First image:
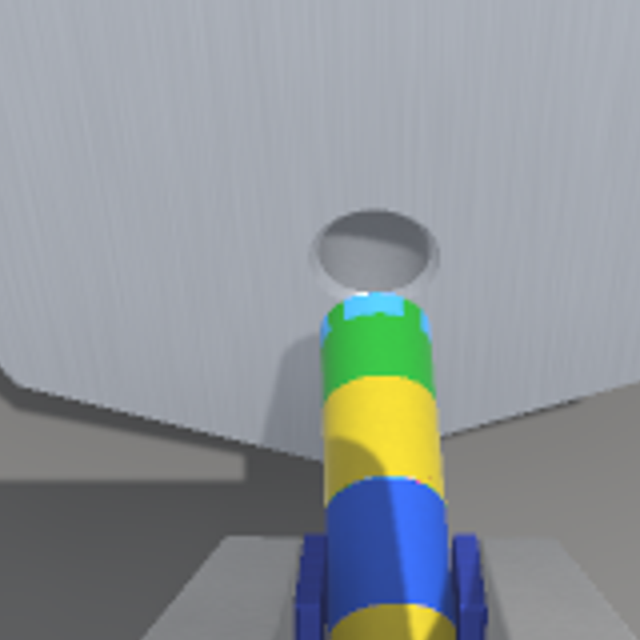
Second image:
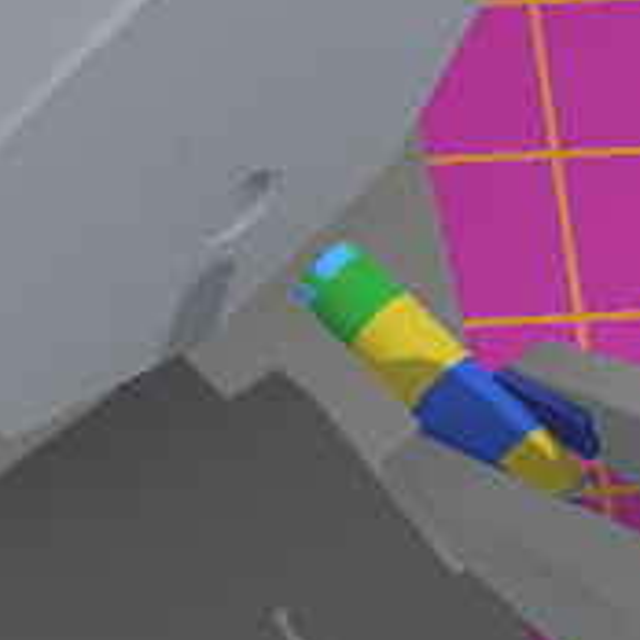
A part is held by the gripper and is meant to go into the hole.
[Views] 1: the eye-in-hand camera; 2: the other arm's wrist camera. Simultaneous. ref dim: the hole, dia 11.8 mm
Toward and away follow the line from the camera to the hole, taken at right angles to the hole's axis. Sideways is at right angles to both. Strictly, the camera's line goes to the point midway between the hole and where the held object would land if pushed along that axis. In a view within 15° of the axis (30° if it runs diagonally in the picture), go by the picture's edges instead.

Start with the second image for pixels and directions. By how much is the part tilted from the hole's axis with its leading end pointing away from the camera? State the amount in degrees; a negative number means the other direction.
-1
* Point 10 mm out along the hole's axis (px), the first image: (375,329)
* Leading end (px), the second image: (323,268)
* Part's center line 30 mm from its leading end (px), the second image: (485,429)
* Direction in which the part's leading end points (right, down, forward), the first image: [-0.05, -0.80, 0.60]
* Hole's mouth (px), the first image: (374,259)
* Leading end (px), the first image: (374,329)
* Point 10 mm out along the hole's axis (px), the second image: (289,259)
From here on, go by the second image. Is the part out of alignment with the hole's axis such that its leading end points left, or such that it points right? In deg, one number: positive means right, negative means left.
-2
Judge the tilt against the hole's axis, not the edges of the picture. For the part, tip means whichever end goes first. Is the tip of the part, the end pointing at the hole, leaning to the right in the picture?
No
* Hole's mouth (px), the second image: (240,208)
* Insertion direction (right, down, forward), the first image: [-0.02, -0.79, 0.61]
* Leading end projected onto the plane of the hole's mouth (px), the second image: (243,183)
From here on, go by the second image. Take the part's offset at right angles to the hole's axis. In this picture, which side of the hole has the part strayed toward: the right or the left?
It has strayed toward the right.
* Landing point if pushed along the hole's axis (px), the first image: (373,213)
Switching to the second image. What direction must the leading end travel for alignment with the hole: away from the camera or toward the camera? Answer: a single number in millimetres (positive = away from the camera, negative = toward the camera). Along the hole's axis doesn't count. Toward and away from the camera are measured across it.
+5.9
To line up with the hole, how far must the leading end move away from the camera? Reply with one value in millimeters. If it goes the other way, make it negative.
+5.9
